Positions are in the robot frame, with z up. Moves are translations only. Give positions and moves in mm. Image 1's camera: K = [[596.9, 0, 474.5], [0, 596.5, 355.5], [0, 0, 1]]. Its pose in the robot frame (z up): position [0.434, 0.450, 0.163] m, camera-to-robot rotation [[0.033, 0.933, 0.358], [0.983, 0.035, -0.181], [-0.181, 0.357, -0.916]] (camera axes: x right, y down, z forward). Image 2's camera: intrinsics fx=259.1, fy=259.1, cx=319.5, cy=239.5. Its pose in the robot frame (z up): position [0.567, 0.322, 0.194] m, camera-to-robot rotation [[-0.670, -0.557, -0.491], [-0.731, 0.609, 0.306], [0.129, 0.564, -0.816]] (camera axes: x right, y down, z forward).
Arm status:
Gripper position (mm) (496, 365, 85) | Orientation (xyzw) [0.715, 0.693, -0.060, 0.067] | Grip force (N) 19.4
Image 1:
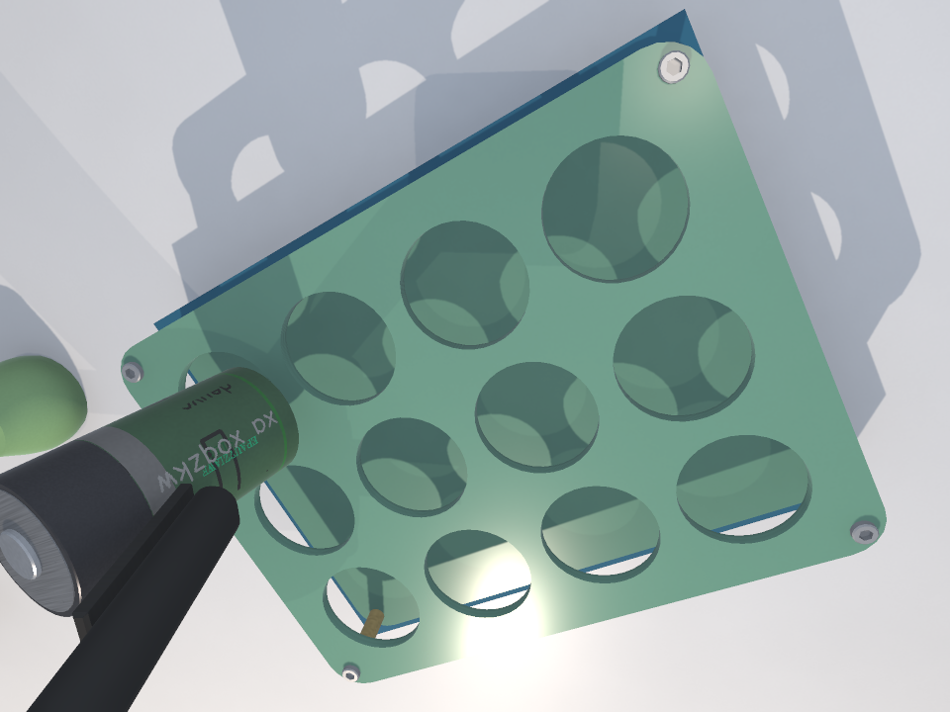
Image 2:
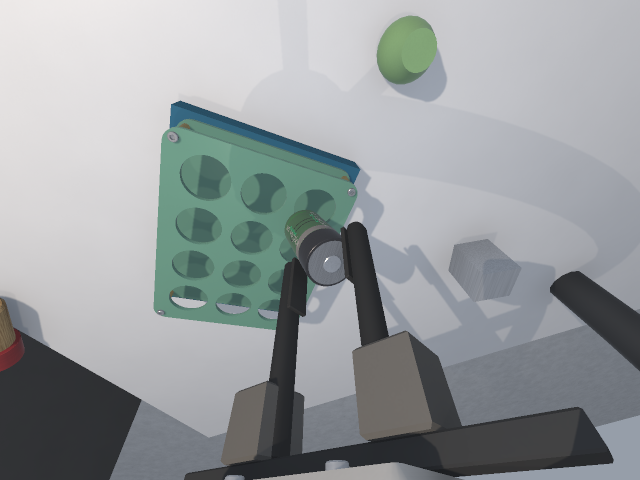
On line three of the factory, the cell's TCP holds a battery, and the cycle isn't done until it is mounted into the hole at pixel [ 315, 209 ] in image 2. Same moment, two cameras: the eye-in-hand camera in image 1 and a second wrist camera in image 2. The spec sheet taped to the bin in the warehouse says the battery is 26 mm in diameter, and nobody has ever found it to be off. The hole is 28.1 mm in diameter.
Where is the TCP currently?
(496, 365, 85)
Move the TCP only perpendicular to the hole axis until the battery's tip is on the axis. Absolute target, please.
(497, 353, 85)
